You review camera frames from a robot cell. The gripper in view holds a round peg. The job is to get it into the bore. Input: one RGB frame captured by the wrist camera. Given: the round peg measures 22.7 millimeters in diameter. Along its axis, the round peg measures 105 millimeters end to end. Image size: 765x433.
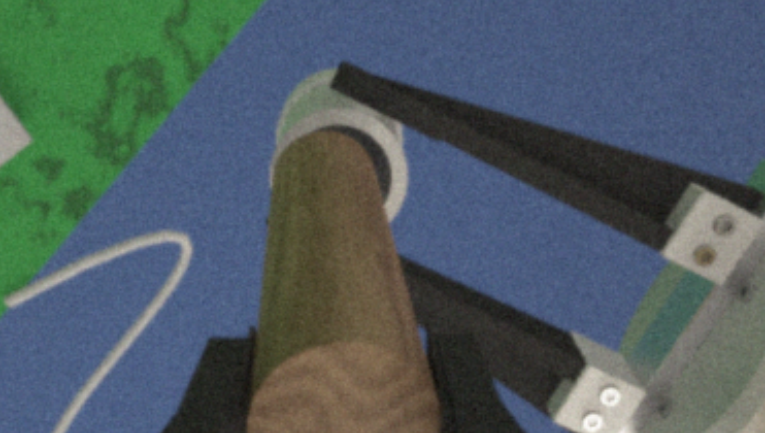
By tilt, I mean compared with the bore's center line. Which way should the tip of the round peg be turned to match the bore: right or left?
Right
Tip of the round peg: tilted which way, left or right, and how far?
2° to the left
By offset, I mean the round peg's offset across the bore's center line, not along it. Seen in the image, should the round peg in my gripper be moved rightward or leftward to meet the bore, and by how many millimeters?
Rightward, 3 mm
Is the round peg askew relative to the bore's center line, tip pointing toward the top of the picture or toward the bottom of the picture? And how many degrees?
up, 2°
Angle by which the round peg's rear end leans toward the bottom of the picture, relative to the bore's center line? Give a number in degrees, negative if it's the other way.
2
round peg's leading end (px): [324, 182]
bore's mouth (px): [338, 178]
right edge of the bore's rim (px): [392, 178]
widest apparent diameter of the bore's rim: 107 px
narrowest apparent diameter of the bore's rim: 105 px
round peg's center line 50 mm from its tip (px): [330, 263]
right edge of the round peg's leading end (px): [375, 182]
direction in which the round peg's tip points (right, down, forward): [-0.03, -0.42, 0.91]
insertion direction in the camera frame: [0.01, -0.39, 0.92]
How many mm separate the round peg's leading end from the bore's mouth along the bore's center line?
Hard to tell when looking along the axis: roughly 0 to 19 mm. A look from the side would help.
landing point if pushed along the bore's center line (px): [324, 181]
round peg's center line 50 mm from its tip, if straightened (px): [318, 252]
